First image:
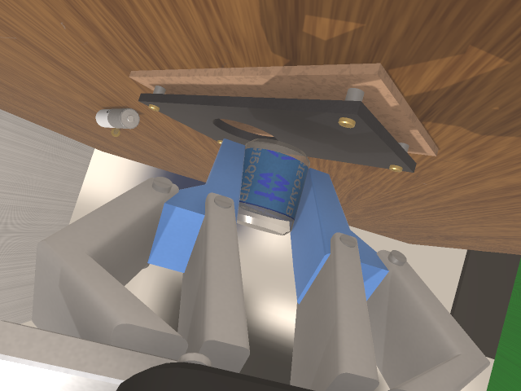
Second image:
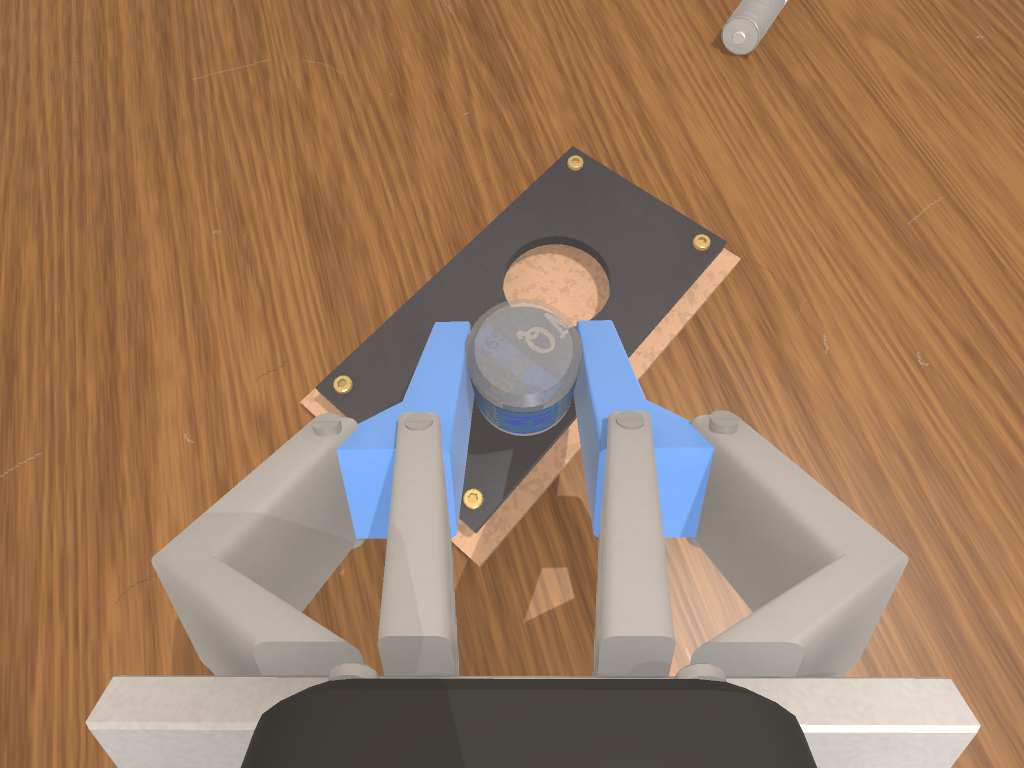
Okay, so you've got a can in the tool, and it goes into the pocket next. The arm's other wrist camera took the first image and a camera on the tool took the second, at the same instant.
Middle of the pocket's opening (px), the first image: (245, 132)
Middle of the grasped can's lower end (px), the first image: (278, 149)
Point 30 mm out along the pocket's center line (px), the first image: (225, 195)
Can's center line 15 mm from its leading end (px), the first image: (267, 189)
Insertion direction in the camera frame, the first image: [0.29, -0.95, 0.06]
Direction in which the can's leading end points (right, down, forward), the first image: [0.28, -0.95, 0.15]
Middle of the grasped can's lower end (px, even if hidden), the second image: (523, 390)
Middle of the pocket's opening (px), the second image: (556, 280)
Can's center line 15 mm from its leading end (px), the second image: (523, 370)
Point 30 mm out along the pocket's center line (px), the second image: (562, 212)
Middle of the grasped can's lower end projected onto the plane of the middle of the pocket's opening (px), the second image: (523, 405)
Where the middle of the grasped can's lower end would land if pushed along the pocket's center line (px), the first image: (287, 122)
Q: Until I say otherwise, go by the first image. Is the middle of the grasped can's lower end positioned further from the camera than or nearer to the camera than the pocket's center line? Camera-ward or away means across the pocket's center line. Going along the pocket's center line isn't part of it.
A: Nearer
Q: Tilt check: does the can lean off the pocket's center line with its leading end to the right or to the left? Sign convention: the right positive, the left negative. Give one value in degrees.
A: -1
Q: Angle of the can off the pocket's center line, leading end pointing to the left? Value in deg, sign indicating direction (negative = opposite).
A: 1
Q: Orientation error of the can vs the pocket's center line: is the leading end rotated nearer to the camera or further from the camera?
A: Further
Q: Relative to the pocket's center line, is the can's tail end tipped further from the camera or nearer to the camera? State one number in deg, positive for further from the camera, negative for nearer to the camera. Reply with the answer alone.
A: -5
